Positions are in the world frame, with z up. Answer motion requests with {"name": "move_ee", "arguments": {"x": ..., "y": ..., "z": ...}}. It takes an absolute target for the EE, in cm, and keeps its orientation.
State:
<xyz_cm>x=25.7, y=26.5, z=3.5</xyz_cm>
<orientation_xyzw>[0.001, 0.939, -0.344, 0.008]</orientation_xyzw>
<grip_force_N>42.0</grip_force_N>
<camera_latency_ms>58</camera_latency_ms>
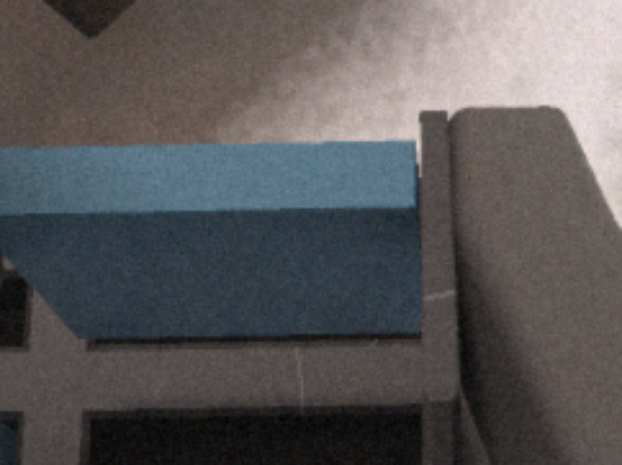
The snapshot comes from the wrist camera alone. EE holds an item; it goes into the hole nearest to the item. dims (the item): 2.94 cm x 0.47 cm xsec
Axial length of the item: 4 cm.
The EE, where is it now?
x=25.7, y=26.5, z=3.5
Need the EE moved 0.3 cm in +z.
{"name": "move_ee", "arguments": {"x": 25.7, "y": 26.5, "z": 3.8}}
